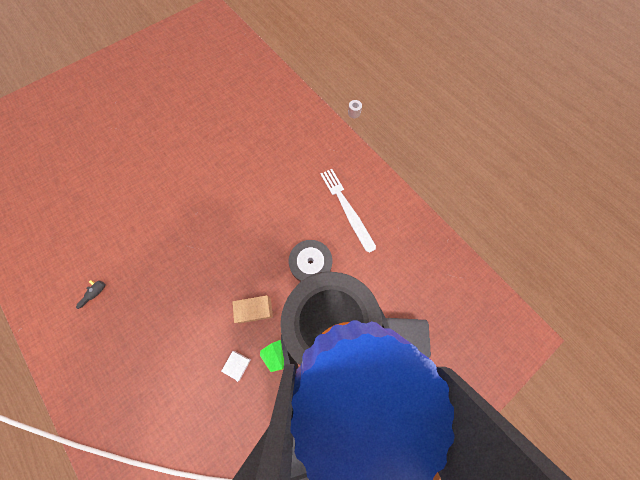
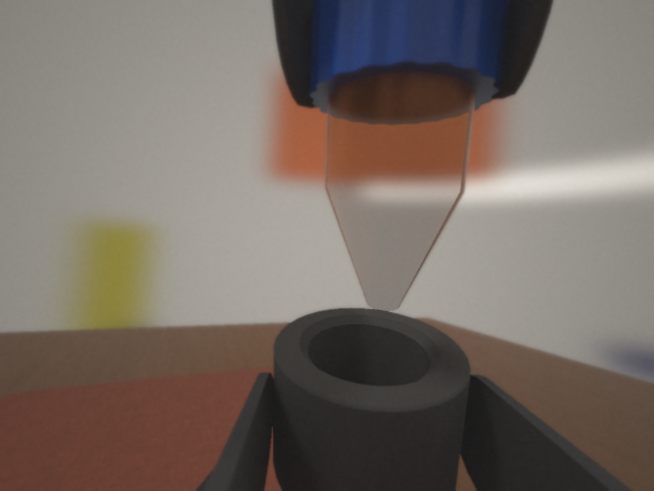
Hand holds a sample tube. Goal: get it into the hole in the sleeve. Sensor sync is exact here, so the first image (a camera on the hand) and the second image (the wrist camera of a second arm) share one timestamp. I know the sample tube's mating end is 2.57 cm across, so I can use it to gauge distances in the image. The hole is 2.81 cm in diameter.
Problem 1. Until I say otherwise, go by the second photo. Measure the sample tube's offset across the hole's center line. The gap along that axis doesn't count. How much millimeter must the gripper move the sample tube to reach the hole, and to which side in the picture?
3 mm to the left
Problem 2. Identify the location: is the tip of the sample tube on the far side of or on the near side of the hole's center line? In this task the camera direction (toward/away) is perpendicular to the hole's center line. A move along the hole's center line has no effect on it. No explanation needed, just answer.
near side
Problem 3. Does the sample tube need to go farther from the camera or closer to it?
Farther from the camera, by 6 mm.
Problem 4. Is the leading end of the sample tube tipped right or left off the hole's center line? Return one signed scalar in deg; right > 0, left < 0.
0.0
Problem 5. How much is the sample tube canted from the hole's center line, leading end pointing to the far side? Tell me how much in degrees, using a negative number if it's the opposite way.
0.0
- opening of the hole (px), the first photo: [331, 323]
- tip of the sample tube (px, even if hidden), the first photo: [342, 345]
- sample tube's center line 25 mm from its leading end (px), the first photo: [351, 367]
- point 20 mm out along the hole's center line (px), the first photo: [336, 333]
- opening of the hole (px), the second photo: [367, 342]
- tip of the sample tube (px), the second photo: [382, 305]
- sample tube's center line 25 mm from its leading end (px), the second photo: [391, 180]
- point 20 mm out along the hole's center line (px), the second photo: [373, 258]
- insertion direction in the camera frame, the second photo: [-0.04, 0.99, 0.16]
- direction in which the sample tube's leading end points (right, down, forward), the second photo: [-0.04, 0.99, 0.16]
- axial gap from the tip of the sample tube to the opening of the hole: 12 mm
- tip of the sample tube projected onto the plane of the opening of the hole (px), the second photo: [379, 357]
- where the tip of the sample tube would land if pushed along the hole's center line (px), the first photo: [339, 337]
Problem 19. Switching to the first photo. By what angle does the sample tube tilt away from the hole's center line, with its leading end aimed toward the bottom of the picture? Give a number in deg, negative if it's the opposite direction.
0.0
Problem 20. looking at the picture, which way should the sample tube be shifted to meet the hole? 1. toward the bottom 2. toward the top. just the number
2
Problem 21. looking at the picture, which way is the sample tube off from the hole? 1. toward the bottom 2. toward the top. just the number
1
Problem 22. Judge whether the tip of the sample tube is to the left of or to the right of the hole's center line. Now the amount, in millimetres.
3 mm right
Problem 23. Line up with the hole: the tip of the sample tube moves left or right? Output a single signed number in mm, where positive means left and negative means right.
3
